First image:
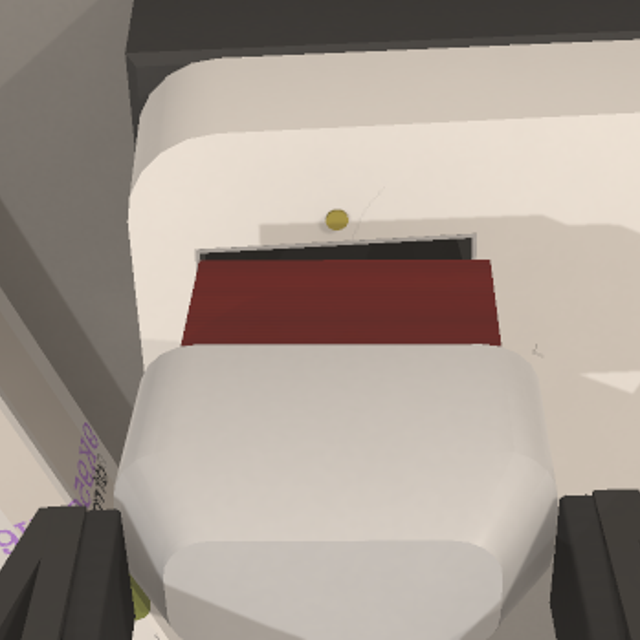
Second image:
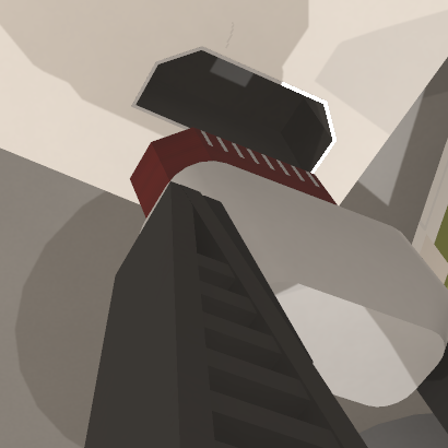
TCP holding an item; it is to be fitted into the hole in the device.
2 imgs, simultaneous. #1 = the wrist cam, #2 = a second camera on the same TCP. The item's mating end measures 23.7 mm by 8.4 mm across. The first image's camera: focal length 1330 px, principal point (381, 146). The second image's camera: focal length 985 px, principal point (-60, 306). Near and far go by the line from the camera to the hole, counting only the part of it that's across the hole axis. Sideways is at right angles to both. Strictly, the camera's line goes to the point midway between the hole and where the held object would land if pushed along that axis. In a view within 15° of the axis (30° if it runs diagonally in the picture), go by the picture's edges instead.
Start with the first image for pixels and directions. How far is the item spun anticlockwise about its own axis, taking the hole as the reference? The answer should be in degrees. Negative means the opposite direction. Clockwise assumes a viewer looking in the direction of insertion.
0

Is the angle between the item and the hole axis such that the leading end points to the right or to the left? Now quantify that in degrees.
Right, 6°

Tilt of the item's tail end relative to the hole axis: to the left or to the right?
Left

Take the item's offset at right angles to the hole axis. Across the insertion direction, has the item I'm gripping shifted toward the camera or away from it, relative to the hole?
It has shifted toward the camera.
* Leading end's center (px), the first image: (345, 300)
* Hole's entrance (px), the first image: (338, 287)
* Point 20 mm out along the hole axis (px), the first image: (356, 432)
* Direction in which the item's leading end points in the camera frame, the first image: [0.00, -0.48, 0.88]
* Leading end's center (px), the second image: (234, 180)
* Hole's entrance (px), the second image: (242, 110)
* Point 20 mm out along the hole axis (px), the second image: (280, 183)
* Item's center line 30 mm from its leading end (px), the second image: (326, 335)
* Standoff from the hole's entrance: 9.6 mm
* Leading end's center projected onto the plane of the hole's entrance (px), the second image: (219, 146)
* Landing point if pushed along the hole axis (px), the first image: (337, 238)

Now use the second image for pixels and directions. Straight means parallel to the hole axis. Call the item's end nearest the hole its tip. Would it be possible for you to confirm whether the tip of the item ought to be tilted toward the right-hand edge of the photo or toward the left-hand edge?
It ought to be tilted toward the right-hand edge.

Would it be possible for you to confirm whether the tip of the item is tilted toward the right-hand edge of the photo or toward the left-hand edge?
It is tilted toward the left-hand edge.

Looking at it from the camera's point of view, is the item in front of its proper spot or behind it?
behind
